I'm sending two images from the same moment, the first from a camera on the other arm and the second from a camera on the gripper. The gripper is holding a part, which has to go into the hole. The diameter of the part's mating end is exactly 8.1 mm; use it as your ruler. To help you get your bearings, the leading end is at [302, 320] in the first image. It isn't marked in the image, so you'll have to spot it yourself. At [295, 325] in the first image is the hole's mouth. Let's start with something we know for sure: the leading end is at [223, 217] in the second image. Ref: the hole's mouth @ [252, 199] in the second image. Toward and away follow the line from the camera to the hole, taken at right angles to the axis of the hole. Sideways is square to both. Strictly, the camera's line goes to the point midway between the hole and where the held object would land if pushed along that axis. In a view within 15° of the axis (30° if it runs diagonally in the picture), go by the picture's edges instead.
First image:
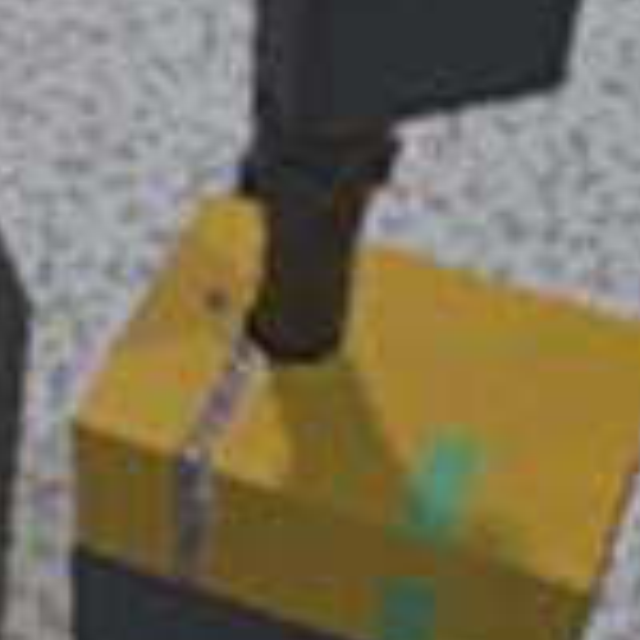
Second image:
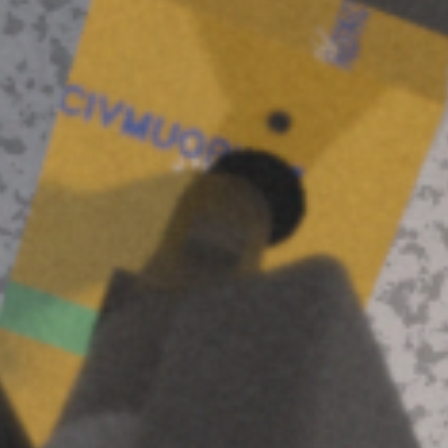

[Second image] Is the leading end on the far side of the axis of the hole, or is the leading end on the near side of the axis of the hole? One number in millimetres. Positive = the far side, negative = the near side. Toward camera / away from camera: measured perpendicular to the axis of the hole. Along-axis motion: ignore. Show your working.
The second image: leading end at [223, 217], hole at [252, 199]
The first image: leading end at [302, 320], hole at [295, 325]
Let g be the gap along the axis, d the offset away from the second image's camera, and s the offset to the right in the second image
s ≈ -1.7 mm
In the second image it looks 2.2 mm out along the axis: 0.4 g + 0.92 d + 0.01 s = 2.2
In the first image it looks 0.5 mm out along the axis: 0.66 g - 0.22 d + 0.72 s = 0.5
Solving: g = 3.0 mm, d = 1.1 mm
So: 1.1
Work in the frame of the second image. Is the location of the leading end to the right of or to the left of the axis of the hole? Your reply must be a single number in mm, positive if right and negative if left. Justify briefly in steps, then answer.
Leading end at [223, 217], hole at [252, 199]
Gap along the axis ≈ 2.9 mm
Pushed straight in, it lands at [229, 203]
Its miss has a component of 20.4 px left
Scale that way ≈ 12.03 px/mm
Offset = 20.4 / 12.03 = 1.7 mm
So: -1.7
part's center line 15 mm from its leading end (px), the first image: [315, 195]
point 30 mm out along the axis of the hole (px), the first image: [318, 68]
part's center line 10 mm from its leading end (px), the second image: [206, 268]
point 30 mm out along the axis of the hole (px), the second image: [192, 366]
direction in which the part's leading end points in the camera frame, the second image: [0.01, -0.44, 0.90]
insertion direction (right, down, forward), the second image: [0.03, -0.44, 0.90]
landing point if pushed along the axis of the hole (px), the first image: [299, 342]
